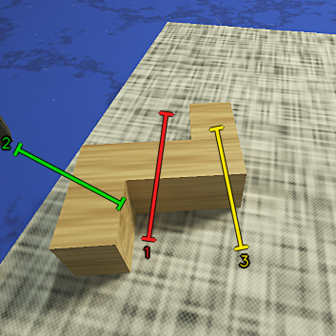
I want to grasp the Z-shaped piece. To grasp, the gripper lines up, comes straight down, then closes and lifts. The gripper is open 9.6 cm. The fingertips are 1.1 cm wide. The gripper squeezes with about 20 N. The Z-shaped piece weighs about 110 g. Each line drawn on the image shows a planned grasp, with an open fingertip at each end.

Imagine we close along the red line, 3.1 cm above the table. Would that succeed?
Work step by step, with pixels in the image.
Open fingertips: (166, 113) and (148, 239)
Way in: clear.
The fingers overlap it by 0.4 cm from their tips.
Width at the pads: 3.0 cm
Once gripped, the pads press on it head-on.
Weight: about 110 g
Center of mass: (163, 177), 0.1 cm horizontally from the middle of where it's gripped
The pads can hold that.
Answer: Yes.
